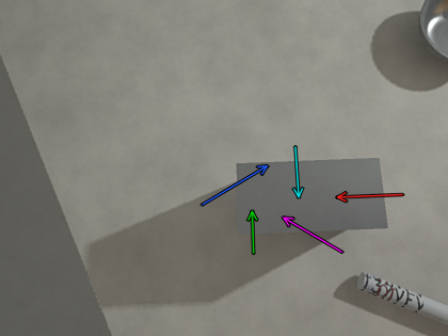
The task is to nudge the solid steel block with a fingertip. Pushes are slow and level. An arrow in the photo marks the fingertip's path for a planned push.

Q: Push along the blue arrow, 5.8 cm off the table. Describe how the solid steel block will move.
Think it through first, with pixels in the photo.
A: The push goes from [202, 204] to [267, 166].
In the photo, it goes mostly right.
The center of mass is at [302, 199].
The push's line passes above the center of mass.
Pushing right, above the center of mass, turns it clockwise.
Answer: It slides, and turns clockwise by about 15° (seen from above).
